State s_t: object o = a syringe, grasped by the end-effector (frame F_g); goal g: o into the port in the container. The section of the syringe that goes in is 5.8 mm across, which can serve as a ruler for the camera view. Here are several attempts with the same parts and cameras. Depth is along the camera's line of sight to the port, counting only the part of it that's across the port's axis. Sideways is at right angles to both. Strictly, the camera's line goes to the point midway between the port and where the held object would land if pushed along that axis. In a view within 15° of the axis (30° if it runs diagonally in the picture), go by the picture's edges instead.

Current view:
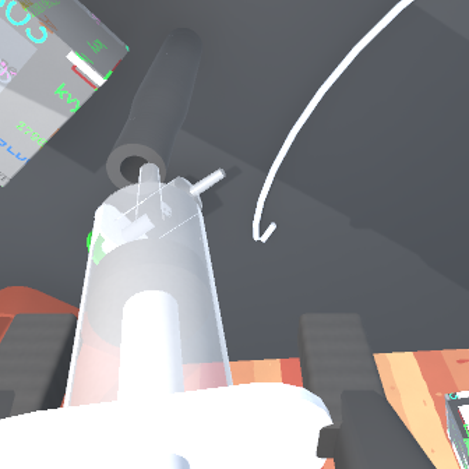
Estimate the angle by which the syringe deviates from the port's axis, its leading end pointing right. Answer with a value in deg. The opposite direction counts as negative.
-9
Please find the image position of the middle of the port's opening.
(136, 169)
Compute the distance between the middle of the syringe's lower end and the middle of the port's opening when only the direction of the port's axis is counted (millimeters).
0.6 mm

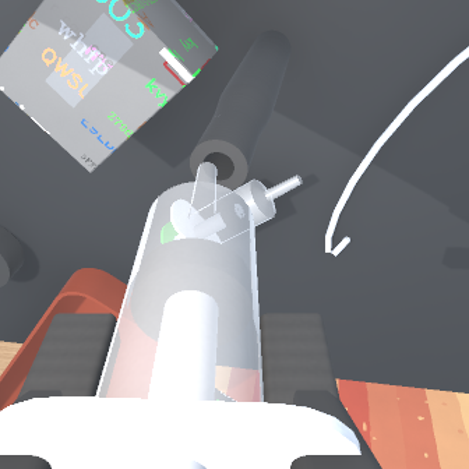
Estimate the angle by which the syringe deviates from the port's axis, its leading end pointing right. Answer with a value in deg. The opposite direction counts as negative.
-10
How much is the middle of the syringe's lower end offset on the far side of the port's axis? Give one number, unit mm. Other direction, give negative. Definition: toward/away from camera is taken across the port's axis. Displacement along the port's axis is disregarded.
+1.9
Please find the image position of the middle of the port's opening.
(218, 166)
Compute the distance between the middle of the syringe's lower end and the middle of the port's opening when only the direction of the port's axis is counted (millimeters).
0.6 mm

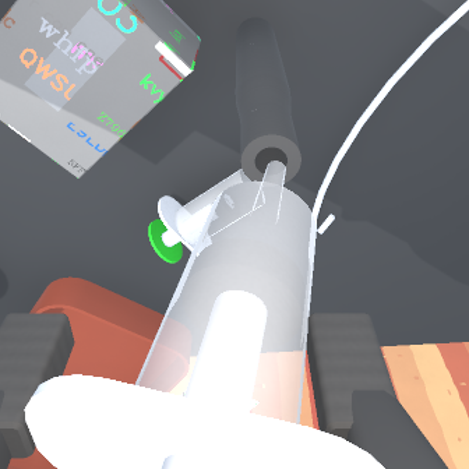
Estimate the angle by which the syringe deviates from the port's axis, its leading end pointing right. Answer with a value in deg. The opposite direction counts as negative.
+12
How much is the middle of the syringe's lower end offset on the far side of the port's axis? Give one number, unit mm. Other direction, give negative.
+1.9
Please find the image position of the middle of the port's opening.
(271, 161)
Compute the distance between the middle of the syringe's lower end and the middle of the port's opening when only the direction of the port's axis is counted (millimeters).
0.6 mm

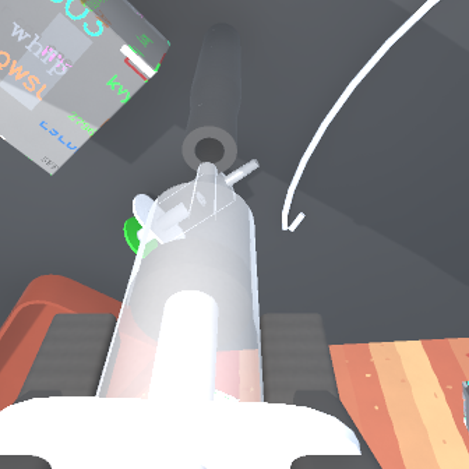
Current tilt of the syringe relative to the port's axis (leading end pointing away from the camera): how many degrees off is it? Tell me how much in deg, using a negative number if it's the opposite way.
0
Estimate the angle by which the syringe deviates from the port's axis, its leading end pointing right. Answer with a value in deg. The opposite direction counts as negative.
0
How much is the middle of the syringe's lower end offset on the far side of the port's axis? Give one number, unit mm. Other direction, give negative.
0.0
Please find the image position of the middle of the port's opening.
(209, 151)
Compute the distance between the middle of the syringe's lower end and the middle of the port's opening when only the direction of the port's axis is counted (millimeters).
9.9 mm
